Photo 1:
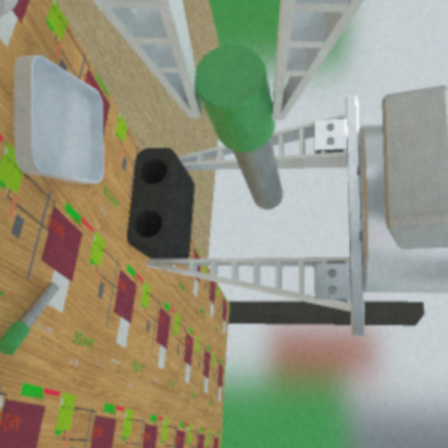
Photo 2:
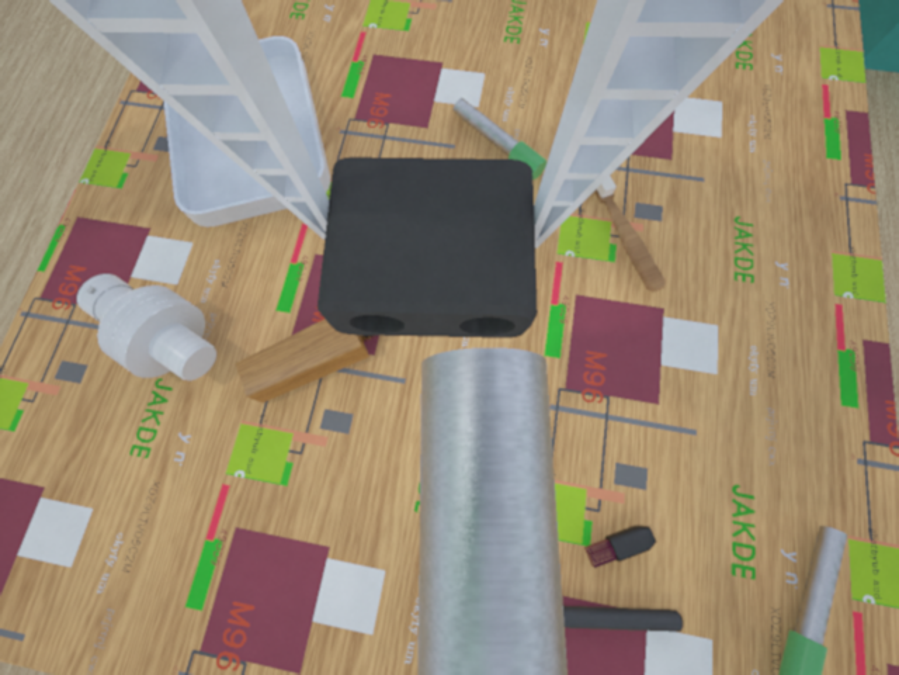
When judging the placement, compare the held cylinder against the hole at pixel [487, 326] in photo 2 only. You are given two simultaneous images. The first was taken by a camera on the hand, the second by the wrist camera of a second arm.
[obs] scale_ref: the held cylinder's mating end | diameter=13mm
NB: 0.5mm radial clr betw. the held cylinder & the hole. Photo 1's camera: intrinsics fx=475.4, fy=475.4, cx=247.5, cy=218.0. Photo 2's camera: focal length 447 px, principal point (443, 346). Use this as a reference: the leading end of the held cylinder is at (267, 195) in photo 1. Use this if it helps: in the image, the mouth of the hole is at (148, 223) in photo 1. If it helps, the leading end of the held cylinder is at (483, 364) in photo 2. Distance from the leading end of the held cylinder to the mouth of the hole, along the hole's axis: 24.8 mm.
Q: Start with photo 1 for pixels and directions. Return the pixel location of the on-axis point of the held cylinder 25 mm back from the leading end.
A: (261, 173)
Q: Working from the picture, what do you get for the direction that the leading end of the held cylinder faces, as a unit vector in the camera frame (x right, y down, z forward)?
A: [0.14, 0.27, 0.95]
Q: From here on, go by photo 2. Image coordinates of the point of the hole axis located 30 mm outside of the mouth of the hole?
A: (487, 449)
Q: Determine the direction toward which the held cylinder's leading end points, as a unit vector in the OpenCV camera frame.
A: [0.00, -0.96, 0.27]
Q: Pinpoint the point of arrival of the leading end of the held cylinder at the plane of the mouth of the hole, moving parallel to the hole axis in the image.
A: (483, 164)
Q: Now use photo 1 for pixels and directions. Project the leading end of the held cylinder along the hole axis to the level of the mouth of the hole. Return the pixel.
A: (272, 213)
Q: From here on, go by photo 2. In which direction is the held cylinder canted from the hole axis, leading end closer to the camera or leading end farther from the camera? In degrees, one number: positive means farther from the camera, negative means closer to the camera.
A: -1
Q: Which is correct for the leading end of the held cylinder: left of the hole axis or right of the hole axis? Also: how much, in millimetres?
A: 0.6 mm left
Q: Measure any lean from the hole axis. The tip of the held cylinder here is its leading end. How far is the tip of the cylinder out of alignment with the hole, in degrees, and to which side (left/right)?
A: 2 degrees, left
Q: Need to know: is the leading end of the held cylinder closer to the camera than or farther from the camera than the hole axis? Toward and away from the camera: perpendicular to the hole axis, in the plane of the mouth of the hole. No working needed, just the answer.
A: closer
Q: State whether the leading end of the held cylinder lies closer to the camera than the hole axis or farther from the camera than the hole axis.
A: closer
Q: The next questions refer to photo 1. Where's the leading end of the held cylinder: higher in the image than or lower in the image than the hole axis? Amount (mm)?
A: 2.9 mm higher
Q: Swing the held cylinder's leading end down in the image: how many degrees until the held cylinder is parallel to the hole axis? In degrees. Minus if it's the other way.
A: +2
